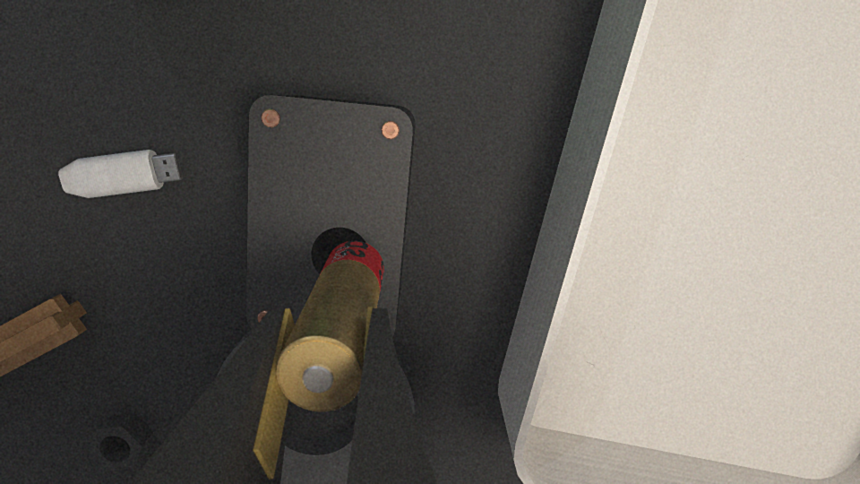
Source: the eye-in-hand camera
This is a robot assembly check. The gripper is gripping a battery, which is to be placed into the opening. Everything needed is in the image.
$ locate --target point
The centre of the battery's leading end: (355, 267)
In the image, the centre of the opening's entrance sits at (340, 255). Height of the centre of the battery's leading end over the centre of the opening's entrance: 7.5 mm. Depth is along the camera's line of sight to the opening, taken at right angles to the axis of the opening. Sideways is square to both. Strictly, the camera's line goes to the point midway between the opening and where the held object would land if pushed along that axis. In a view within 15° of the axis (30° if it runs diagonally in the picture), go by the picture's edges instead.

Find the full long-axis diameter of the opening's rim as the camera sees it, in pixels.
59 px
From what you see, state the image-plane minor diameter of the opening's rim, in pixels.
55 px
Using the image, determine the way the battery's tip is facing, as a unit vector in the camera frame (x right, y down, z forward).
[-0.01, -0.31, 0.95]
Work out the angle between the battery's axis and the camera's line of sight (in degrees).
22°
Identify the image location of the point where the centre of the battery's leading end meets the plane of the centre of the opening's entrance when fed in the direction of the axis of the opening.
(359, 258)
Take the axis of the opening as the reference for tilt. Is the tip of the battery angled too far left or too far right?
Too far left
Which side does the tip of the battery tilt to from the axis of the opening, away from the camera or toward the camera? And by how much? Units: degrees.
toward, 3°
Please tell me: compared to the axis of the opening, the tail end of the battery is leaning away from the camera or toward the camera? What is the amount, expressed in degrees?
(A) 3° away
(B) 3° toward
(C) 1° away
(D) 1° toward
A
